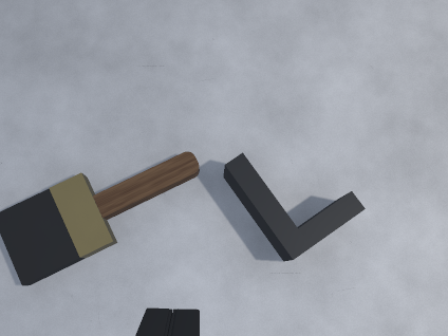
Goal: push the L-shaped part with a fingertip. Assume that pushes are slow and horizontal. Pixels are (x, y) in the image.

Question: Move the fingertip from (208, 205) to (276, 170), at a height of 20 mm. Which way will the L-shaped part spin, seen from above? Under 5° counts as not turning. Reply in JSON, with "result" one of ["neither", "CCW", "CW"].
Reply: {"result": "CW"}
